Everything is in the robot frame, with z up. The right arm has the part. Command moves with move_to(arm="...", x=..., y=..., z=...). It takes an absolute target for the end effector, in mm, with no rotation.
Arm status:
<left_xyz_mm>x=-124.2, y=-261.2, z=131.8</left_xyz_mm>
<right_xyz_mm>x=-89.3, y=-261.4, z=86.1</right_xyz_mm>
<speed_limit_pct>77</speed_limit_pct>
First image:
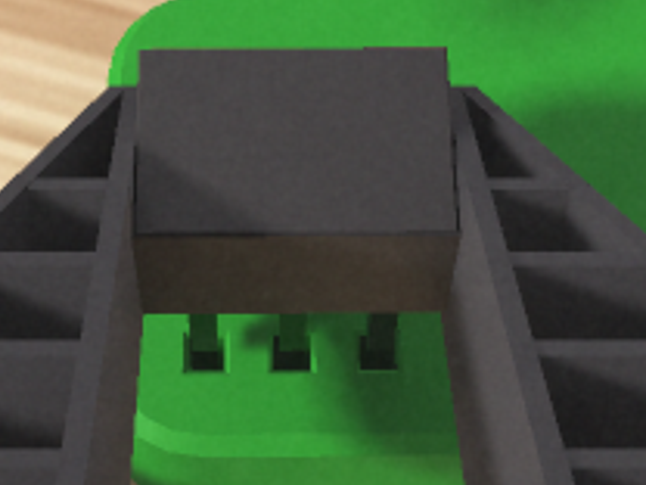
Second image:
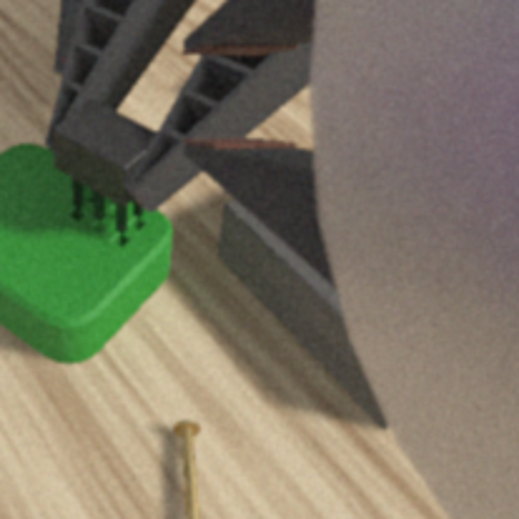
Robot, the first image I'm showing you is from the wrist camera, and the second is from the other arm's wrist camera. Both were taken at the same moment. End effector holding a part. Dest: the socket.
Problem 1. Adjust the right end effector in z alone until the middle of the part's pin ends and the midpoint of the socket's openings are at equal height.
move_to(arm="right", x=-89.3, y=-261.4, z=82.4)
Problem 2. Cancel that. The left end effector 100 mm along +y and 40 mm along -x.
move_to(arm="left", x=-164.2, y=-161.2, z=131.8)
